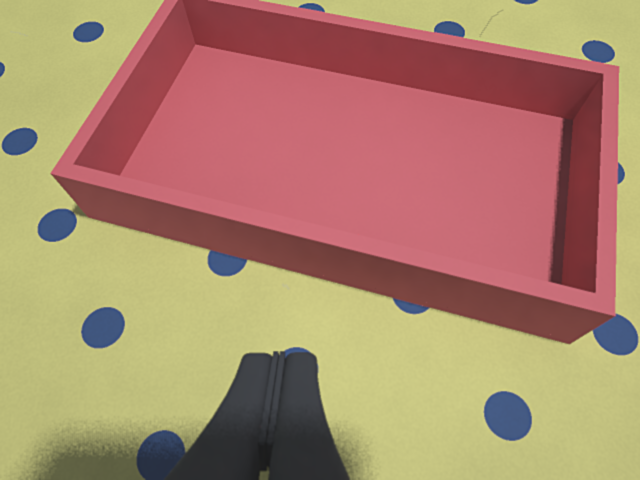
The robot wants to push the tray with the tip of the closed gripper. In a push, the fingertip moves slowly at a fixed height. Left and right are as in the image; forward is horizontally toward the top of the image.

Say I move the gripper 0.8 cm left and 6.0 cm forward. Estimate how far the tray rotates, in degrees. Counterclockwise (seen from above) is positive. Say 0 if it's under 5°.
-21

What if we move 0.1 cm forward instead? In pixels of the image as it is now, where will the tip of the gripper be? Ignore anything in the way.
(280, 358)

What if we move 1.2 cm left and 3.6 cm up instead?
(176, 304)
